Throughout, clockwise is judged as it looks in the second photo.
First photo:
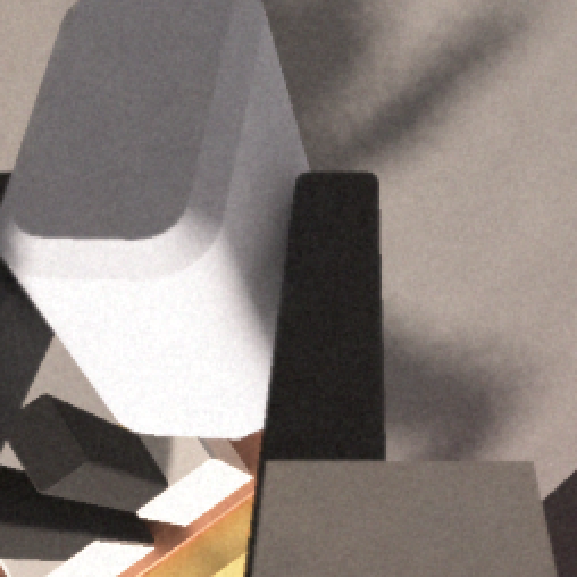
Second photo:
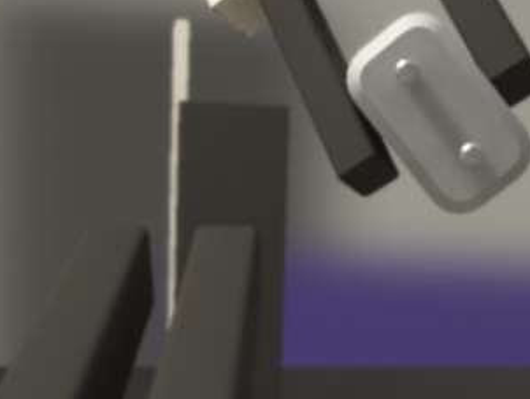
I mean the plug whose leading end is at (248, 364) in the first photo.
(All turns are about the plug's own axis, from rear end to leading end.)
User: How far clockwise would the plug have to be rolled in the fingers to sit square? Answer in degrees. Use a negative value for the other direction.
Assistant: +6

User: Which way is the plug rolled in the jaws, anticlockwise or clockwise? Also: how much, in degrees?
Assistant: Anticlockwise, 6°

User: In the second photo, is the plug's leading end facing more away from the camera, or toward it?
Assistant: Toward
